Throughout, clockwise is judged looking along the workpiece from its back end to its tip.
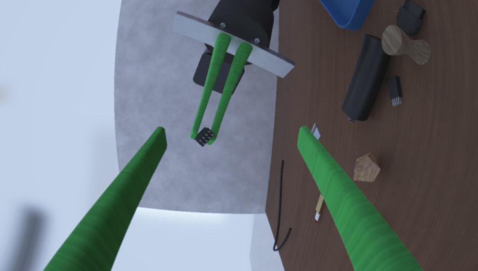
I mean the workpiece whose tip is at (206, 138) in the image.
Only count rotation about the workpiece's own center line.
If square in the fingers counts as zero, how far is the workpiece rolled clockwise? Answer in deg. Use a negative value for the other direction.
-24

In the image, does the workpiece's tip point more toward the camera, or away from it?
Toward

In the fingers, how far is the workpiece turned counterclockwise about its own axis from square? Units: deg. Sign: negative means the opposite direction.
24
